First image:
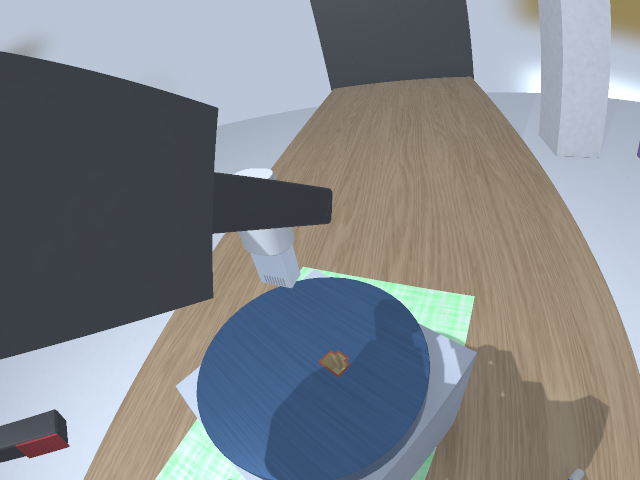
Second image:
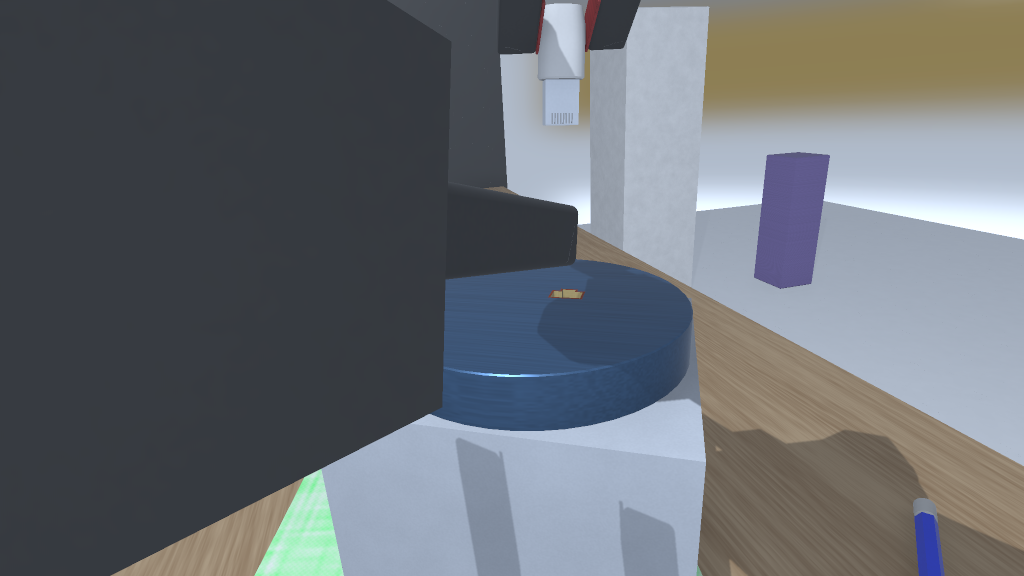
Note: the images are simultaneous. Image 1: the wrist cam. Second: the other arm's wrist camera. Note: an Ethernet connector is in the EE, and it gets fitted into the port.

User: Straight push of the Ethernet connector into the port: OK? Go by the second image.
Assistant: Not yet. Tilt the Ethernet connector's rear end 2 degrees to the left and 2 degrees nearer to the camera, pivoting on its leading end. Twist it 22 degrees clockwise, as seen from its rear end. Move the Ethernet connector 1.1 mm to the right and 7.7 mm further from the camera. Then guide it straight in.
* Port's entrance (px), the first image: (334, 363)
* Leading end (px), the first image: (281, 278)
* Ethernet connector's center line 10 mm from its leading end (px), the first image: (273, 255)
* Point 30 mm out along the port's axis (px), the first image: (320, 327)
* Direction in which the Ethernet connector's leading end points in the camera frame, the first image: [0.17, 0.79, 0.59]
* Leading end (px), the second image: (560, 125)
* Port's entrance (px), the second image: (566, 294)
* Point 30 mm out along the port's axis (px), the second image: (565, 222)
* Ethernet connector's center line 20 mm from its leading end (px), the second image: (561, 63)
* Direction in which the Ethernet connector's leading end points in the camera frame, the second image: [0.01, 0.96, 0.29]
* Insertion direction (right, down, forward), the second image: [0.05, 0.94, 0.33]
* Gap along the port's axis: 66.6 mm
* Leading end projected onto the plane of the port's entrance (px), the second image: (564, 301)
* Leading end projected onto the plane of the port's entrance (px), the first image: (323, 374)
